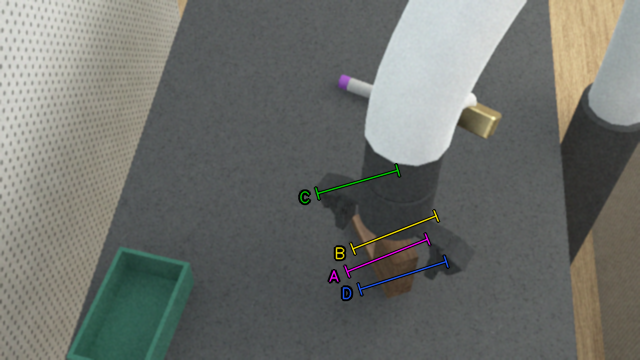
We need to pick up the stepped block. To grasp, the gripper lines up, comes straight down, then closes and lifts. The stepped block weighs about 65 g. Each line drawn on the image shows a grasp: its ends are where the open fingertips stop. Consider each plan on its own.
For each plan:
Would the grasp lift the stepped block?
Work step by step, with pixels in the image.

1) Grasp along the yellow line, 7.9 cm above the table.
Open fingertips: [352, 248] and [436, 215]
Way in: clear.
Between the pads: nothing. They close 0.6 cm short of it.
Answer: No

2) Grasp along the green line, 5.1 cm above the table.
Open fingertips: [317, 193] and [397, 170]
Way in: clear.
Between the pads: nothing. They close 6.7 cm to the side of it.
Answer: No
